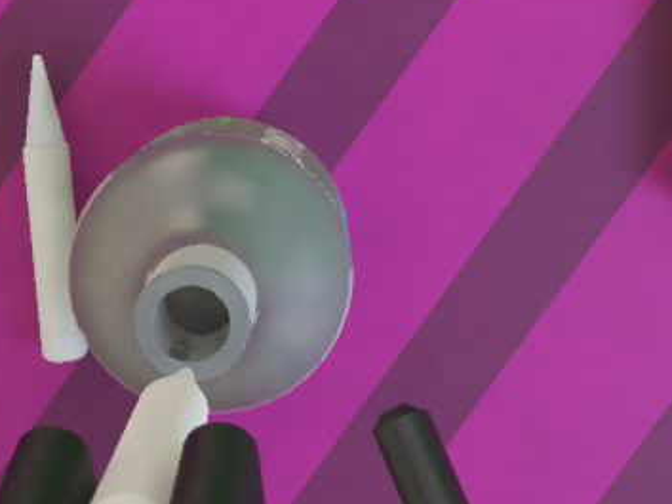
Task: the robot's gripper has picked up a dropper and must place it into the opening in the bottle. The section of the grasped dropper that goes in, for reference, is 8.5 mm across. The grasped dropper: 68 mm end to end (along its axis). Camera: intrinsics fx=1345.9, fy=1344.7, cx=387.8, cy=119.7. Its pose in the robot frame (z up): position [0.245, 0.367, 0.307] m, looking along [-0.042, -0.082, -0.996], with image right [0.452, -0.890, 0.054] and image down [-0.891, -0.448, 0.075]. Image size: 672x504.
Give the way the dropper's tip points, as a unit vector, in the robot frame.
[0.00, 0.00, -1.00]
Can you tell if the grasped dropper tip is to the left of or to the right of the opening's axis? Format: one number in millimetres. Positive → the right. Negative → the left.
0.4
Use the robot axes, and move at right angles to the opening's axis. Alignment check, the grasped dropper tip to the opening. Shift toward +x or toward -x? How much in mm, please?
+x, 4.2 mm
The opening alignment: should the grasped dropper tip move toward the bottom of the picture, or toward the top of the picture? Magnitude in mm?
Up, 4.9 mm
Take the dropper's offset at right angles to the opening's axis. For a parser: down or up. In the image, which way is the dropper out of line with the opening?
down
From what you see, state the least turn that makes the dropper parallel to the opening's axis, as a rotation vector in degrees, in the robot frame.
[0, 0, 0]
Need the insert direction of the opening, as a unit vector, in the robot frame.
[0.00, 0.00, -1.00]
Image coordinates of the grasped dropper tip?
[186, 373]
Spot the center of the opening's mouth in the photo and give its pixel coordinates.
[191, 324]
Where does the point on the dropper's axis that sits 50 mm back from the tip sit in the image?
[146, 483]
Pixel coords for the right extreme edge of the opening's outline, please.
[230, 323]
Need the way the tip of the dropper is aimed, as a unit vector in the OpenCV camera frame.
[-0.05, -0.07, 1.00]
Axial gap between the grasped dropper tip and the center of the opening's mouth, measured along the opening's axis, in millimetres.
Can't tell exactly from nearly end-on: roughly 10 to 33 mm. A look from the side would settle it.
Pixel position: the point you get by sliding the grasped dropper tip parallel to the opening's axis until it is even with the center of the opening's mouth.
[193, 353]
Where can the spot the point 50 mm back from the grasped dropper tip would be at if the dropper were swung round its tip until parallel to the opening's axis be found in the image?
[146, 483]
